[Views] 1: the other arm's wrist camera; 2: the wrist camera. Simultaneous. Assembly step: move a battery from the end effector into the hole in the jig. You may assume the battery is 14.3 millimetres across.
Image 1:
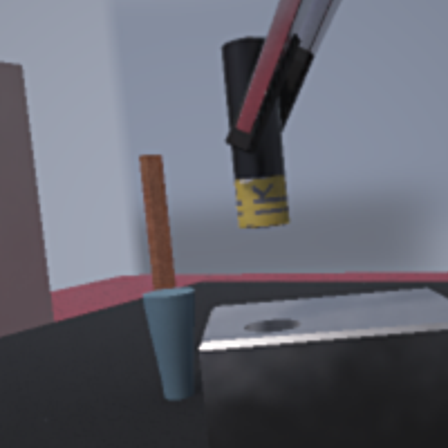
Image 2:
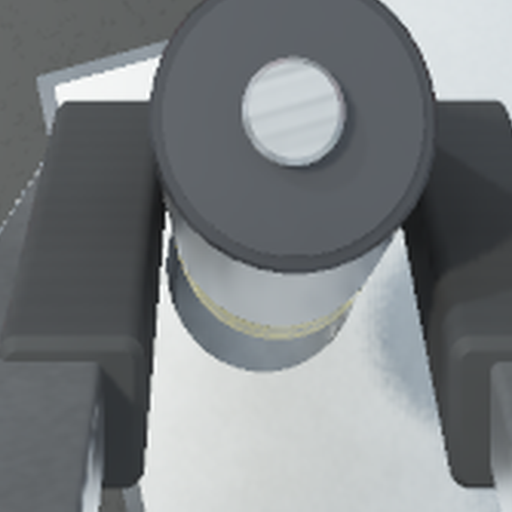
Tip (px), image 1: [264, 226]
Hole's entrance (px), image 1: [272, 325]
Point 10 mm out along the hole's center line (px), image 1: [269, 290]
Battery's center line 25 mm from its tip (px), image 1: [255, 135]
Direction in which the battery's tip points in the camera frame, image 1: [0.10, 0.99, 0.09]
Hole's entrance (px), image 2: [262, 263]
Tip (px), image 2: [276, 228]
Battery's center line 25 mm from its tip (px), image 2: [283, 181]
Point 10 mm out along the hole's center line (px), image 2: [264, 252]
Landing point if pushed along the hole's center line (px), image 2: [270, 264]
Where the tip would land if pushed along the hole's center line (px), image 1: [273, 325]
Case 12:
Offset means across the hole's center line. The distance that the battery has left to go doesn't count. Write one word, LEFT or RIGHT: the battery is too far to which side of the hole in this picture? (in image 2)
RIGHT
